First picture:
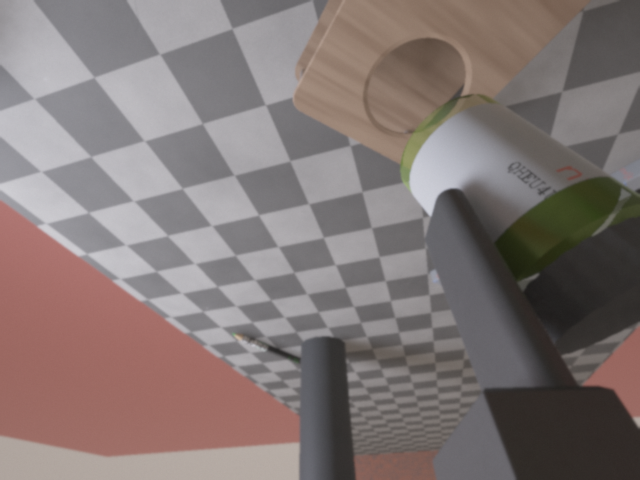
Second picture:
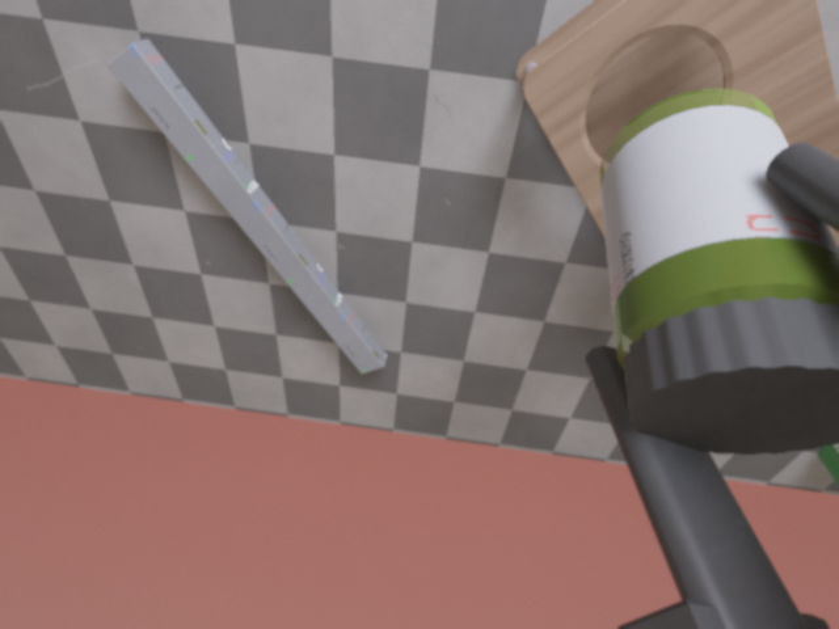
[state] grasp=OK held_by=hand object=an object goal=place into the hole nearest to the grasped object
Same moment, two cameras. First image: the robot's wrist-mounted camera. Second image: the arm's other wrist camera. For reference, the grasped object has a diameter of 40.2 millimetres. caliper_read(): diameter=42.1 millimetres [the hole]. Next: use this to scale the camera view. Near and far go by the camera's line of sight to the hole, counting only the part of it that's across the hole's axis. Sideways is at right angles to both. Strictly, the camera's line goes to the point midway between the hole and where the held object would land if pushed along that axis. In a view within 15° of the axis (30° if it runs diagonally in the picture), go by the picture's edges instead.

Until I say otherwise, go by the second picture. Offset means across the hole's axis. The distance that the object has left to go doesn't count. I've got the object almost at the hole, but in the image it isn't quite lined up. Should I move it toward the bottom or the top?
top
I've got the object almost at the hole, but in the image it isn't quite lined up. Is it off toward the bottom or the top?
bottom
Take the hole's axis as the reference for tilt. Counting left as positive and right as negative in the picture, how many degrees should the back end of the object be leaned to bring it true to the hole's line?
-4°
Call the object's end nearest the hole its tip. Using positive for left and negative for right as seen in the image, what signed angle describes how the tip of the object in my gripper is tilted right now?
-4°
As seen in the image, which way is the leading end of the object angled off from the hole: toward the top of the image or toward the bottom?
top
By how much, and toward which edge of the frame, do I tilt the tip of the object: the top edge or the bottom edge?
17° toward the bottom edge
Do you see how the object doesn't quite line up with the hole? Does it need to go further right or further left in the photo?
It needs to go further right.
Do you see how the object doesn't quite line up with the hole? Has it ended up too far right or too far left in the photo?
It's ended up too far left.
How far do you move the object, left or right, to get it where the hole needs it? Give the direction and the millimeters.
3 mm right
